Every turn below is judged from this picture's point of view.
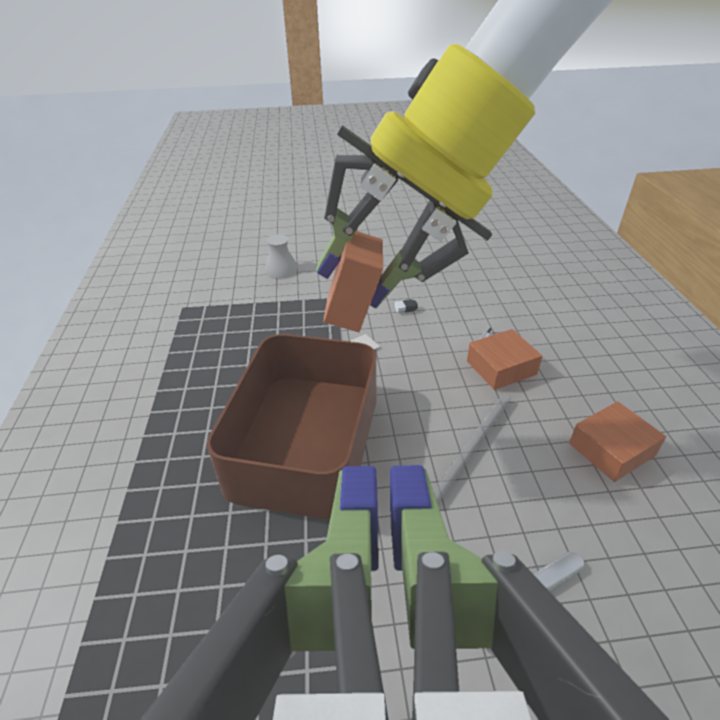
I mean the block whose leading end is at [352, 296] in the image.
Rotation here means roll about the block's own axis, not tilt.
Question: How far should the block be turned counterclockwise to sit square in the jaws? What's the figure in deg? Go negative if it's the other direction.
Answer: -15.6
